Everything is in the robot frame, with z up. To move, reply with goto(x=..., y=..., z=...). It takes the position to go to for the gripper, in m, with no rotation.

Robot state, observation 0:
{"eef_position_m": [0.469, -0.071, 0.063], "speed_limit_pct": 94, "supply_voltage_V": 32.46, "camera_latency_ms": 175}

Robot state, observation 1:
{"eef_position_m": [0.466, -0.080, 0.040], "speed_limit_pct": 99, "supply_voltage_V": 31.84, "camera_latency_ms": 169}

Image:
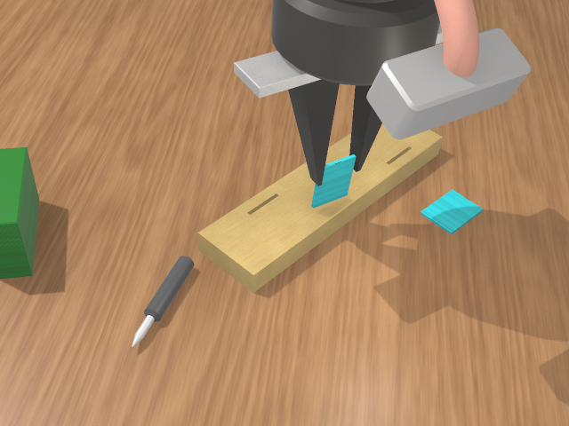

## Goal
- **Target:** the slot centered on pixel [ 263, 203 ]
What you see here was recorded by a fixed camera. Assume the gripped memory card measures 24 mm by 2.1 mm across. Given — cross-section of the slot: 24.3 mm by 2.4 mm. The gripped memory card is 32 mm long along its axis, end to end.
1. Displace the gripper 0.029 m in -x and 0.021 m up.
goto(x=0.437, y=-0.080, z=0.061)
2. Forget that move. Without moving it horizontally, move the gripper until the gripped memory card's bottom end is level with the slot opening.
goto(x=0.466, y=-0.080, z=0.037)
